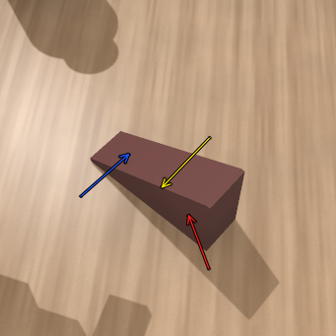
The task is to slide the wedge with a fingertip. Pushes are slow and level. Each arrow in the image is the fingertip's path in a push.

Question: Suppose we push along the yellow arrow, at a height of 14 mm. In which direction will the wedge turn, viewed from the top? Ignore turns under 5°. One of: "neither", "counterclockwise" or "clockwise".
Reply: counterclockwise
